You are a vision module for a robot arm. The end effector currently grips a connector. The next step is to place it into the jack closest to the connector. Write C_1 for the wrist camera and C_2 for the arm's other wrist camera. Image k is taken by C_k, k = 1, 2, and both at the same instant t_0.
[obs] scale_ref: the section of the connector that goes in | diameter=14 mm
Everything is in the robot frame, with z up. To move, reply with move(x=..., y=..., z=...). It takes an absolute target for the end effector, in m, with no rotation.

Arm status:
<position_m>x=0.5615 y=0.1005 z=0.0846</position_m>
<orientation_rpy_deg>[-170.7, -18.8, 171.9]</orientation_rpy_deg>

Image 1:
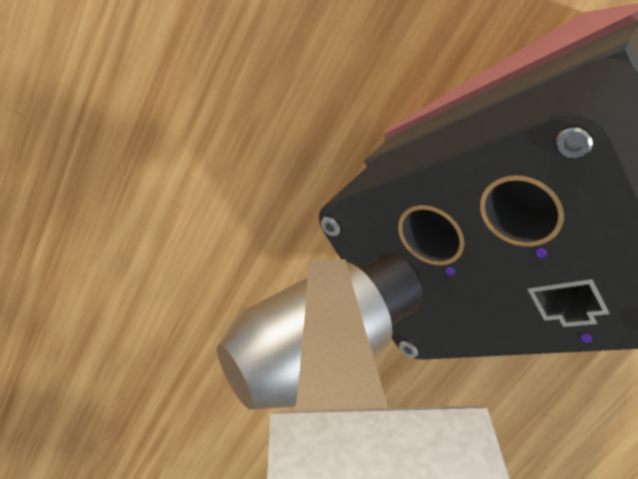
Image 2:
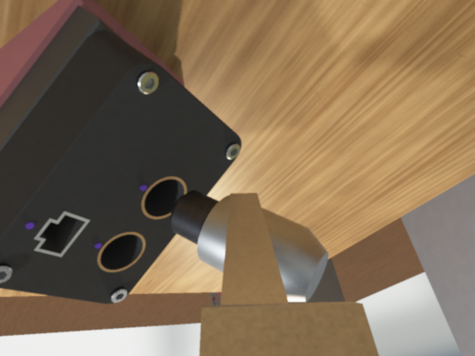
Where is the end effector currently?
x=0.5615 y=0.1005 z=0.0846
